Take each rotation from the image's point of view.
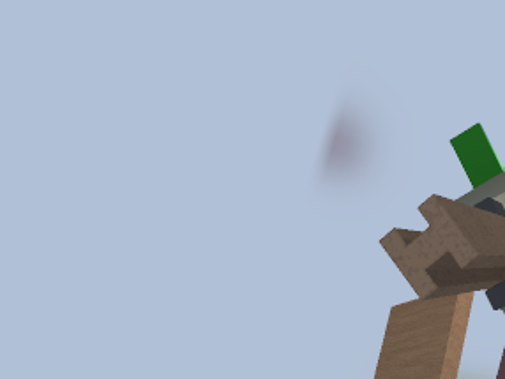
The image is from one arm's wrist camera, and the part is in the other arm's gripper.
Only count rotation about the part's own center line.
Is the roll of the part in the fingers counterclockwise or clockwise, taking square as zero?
counterclockwise

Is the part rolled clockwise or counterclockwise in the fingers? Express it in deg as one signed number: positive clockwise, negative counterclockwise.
-10
